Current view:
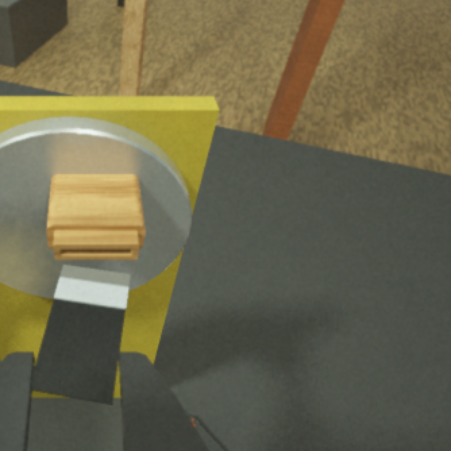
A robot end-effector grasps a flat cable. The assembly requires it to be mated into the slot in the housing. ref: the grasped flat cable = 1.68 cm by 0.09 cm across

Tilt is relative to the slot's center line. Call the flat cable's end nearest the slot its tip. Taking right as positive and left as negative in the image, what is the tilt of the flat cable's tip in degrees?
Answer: 10°
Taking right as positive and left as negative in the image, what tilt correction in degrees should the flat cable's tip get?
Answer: -10°
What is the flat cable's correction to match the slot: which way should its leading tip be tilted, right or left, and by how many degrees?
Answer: Left, 10 degrees
